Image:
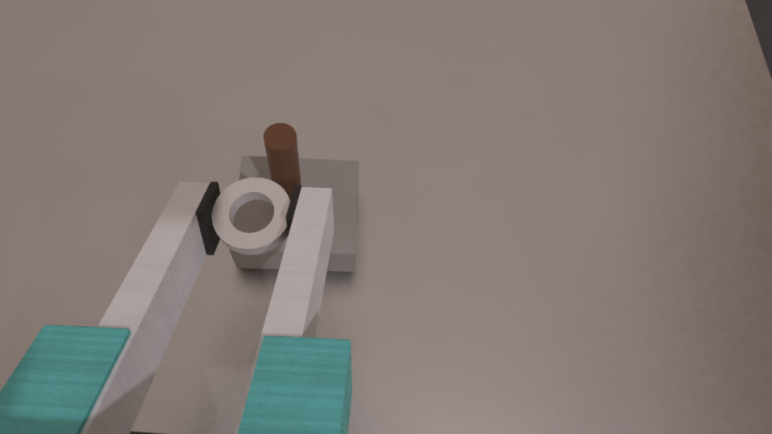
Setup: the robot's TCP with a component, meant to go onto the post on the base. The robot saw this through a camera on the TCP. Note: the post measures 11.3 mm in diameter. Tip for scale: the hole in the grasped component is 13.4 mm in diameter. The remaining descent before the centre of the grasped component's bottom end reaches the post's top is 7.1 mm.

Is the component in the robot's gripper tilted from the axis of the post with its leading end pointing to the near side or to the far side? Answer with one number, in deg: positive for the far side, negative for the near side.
+1
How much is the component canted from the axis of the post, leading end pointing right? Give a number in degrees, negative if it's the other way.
+6
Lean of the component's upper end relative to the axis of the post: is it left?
yes
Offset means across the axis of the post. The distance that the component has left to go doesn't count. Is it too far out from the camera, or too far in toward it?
Too far in toward the camera, 33.6 mm.
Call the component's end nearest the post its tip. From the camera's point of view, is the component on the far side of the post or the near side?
The near side
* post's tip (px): (280, 136)
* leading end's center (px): (255, 219)
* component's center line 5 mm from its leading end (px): (251, 212)
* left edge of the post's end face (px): (263, 138)
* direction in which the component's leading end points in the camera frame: [0.00, 0.42, 0.91]
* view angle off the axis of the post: 35 deg
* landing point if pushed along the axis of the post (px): (258, 229)
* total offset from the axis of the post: 35.9 mm
